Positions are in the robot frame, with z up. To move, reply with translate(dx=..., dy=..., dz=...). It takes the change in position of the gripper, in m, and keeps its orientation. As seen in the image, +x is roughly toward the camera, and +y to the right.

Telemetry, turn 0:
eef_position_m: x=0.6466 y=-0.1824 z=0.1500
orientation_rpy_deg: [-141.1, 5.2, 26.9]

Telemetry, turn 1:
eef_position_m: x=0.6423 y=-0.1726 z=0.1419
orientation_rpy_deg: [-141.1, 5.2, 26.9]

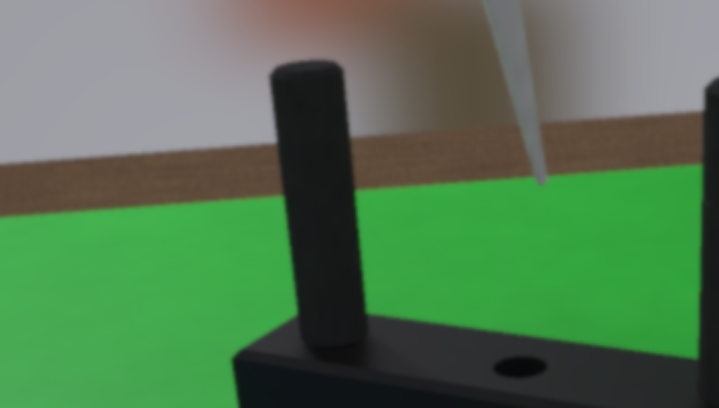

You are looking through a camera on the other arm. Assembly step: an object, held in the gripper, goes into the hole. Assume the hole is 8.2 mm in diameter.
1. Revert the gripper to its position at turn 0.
translate(dx=0.0043, dy=-0.0098, dz=0.0081)
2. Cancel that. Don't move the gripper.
translate(dx=0.0000, dy=0.0000, dz=0.0000)
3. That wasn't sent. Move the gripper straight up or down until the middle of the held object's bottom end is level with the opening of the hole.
translate(dx=0.0000, dy=0.0000, dz=-0.0280)
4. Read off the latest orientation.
[-141.1, 5.2, 26.9]
